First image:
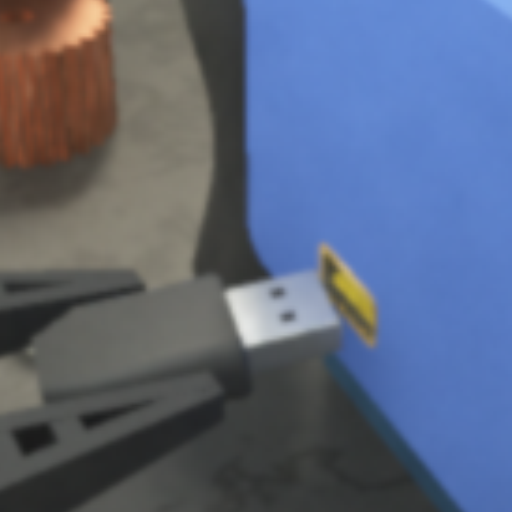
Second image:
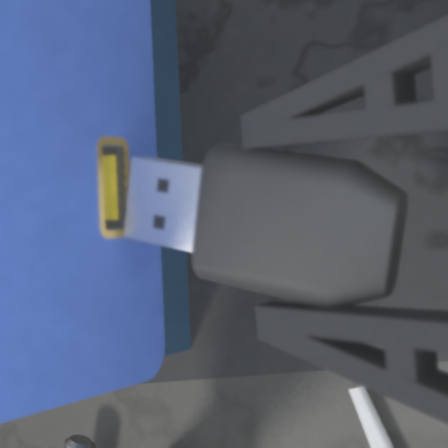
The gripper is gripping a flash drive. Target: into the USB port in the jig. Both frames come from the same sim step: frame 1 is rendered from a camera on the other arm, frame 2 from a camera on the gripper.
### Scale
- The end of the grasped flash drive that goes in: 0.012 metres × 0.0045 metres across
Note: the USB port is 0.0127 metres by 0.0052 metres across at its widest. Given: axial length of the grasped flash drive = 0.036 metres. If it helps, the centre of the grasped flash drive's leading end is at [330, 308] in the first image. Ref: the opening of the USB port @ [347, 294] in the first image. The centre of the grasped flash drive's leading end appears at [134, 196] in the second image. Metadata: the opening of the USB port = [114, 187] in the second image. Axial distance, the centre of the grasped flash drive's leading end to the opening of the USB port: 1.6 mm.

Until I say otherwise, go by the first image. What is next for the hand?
Tilt the flash drive's tail end 14 deg to the near side, pivoting on its tip. Roll it 3 deg clockwise, as seen from its tail end. Shift the flash drive 1 mm toward the top of the picture and 3 mm to the near side. Then slide it straight in.
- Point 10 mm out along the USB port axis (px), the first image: [272, 315]
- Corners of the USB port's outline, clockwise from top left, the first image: [324, 249], [373, 305], [371, 340], [323, 284]
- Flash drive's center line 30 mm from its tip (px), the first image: [91, 368]
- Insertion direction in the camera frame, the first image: [0.91, -0.26, 0.33]
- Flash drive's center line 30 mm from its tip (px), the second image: [343, 234]
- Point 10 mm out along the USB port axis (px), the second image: [171, 183]
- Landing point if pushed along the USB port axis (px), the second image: [125, 196]
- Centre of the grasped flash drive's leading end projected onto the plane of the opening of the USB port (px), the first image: [341, 305]
